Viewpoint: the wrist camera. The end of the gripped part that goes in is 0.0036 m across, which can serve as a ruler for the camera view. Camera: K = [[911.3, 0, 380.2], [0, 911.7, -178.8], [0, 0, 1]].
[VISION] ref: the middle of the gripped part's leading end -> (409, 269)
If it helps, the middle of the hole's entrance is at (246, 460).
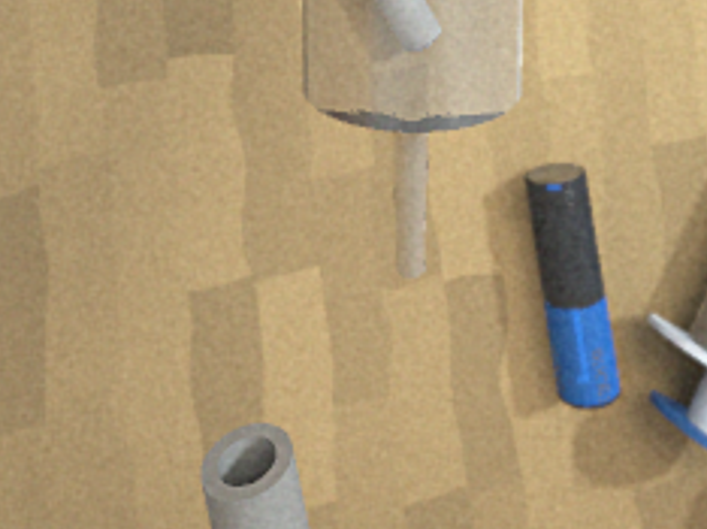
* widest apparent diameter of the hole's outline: 64 px
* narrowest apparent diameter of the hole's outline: 44 px
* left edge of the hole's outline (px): (217, 469)
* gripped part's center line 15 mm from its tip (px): (410, 128)
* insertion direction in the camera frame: [0.17, 0.98, 0.13]
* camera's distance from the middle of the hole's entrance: 10.4 cm
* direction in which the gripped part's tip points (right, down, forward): [0.00, 0.99, 0.11]
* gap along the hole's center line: 9.7 mm
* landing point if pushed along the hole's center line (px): (425, 355)
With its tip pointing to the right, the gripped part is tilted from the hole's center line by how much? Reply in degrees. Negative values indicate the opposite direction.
-10
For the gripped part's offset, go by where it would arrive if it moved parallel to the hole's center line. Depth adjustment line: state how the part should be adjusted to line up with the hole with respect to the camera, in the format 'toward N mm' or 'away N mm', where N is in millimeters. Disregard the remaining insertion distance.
toward 6.5 mm
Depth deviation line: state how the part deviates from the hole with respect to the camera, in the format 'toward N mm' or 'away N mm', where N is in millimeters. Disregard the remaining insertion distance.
away 6.5 mm
